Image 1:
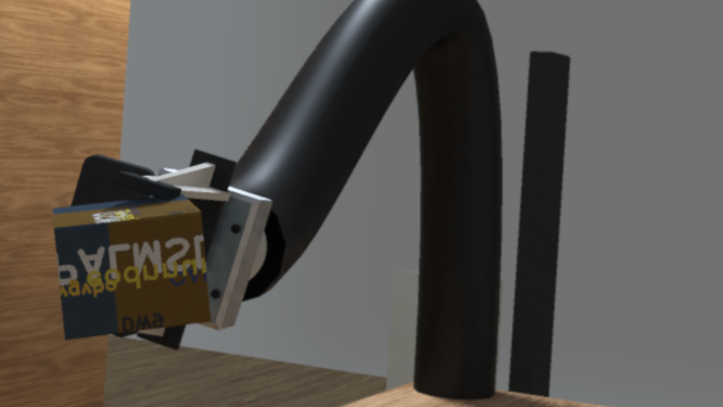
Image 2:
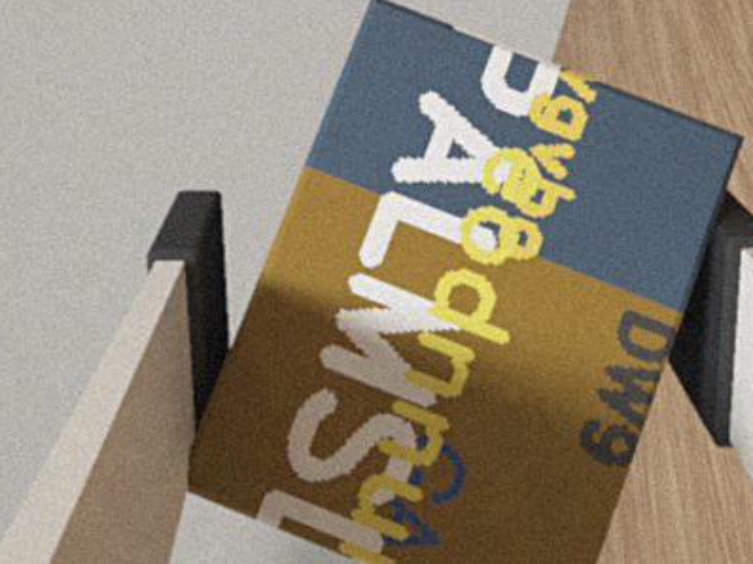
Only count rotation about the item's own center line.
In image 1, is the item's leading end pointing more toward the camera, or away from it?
Toward
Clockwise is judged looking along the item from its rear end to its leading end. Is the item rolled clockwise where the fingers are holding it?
Yes
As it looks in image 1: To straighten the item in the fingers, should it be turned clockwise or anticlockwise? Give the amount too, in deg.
23° clockwise
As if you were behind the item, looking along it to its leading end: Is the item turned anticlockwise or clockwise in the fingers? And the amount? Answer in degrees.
23° clockwise
